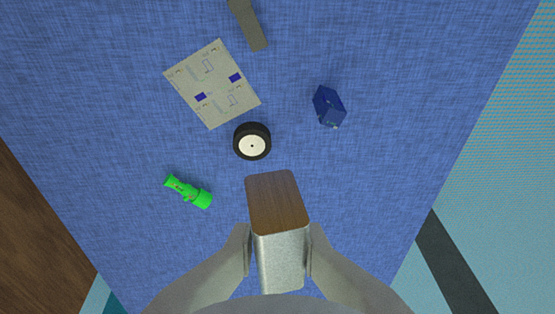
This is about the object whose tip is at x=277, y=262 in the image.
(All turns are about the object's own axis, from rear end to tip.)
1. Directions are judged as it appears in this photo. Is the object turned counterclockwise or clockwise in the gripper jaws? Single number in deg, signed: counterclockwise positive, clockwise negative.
12
